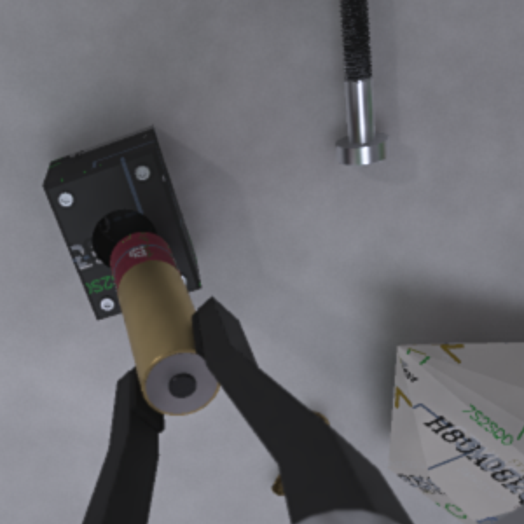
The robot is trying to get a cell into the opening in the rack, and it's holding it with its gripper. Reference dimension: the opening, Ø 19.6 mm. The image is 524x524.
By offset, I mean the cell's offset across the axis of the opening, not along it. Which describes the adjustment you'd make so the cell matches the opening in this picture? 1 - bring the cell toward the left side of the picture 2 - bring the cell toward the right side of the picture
1

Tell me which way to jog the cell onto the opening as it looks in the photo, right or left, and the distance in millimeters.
Left, 5 millimeters

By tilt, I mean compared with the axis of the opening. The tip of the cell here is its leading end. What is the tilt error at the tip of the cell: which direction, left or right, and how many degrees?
Left, 7.9°

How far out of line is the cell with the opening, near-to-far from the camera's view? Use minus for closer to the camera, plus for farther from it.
+4 mm

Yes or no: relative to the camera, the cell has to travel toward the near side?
Yes

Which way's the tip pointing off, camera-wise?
Toward the camera.

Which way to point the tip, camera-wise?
Away from the camera.
